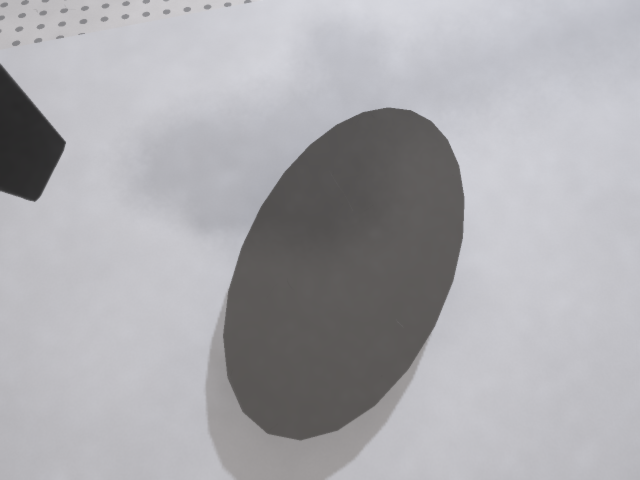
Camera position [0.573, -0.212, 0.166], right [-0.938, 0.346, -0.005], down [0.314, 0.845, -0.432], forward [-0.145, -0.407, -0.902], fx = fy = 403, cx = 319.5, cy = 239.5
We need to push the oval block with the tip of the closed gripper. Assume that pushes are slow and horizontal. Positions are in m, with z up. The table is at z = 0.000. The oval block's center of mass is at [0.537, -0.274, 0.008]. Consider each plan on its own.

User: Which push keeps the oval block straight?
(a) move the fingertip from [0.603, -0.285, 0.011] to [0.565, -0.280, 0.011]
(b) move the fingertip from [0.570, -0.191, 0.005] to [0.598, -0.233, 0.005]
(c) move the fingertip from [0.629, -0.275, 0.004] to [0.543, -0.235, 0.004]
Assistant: (a)

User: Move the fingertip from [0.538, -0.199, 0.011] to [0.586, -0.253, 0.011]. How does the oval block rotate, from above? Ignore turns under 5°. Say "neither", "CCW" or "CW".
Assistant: CW

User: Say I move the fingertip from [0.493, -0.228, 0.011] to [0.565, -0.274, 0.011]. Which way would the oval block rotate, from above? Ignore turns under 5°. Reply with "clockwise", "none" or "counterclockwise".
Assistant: clockwise

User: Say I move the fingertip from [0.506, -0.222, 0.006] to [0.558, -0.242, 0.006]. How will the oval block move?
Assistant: It slides, and turns clockwise by about 30° (seen from above).

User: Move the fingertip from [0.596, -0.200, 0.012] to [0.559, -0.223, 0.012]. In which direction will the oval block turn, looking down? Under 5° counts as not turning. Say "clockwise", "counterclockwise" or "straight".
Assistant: counterclockwise

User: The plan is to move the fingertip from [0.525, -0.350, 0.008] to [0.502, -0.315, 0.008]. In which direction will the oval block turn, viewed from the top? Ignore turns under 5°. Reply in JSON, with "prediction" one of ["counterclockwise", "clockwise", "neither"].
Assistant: {"prediction": "clockwise"}
